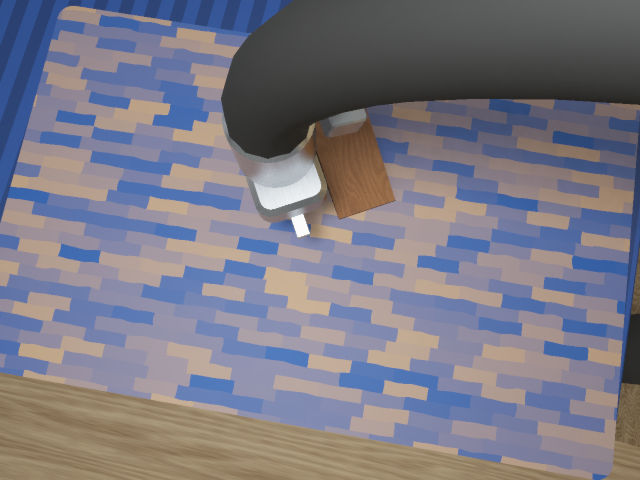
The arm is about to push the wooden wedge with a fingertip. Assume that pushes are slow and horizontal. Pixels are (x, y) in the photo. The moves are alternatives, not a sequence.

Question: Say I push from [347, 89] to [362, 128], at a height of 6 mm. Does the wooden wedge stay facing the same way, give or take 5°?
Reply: No.

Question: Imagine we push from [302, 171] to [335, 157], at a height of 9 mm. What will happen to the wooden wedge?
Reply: It slides along with almost no turn.

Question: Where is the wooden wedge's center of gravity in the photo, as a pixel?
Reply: [347, 152]
